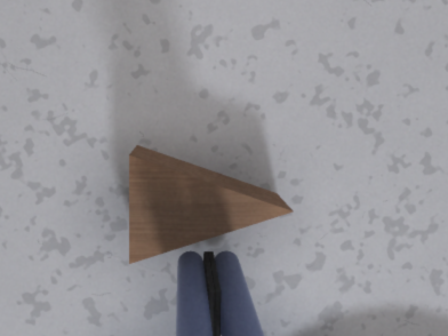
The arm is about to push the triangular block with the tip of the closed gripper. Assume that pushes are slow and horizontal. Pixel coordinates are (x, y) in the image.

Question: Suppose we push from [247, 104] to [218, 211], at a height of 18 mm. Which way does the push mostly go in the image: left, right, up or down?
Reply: down

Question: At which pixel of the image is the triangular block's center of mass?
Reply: [184, 200]

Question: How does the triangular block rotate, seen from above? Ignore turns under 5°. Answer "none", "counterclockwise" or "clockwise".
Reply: clockwise
